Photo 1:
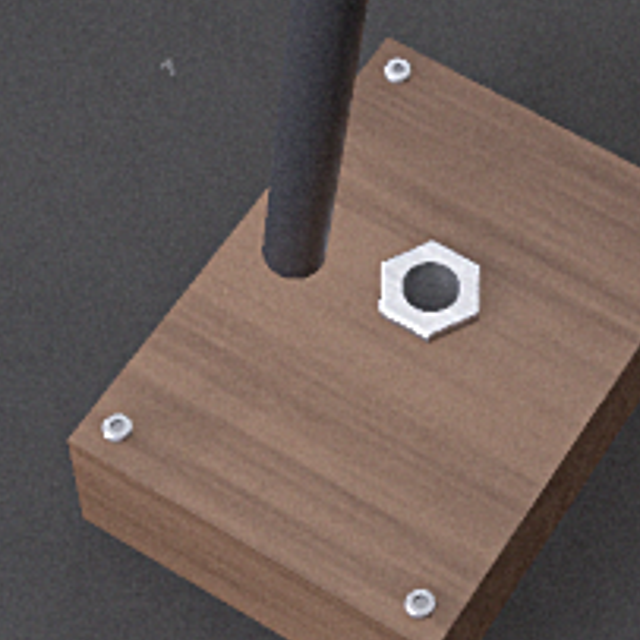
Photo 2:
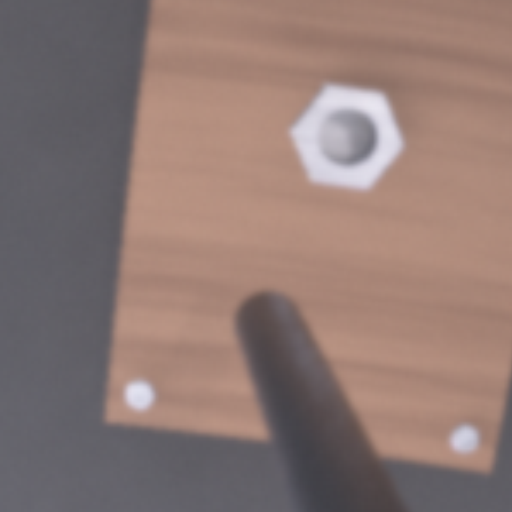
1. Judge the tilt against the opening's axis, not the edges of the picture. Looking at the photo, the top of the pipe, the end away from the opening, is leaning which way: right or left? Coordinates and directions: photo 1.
right
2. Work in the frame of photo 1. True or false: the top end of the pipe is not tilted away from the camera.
True
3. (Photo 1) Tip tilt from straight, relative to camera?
5° away from the camera.
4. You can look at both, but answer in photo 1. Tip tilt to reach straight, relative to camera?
5° toward the camera.
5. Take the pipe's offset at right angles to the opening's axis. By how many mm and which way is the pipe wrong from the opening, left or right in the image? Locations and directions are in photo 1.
20.5 mm left
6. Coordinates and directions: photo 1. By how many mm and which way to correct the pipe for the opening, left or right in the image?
20.5 mm right
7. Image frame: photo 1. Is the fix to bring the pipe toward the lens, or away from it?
Away from the lens, 16.3 mm.
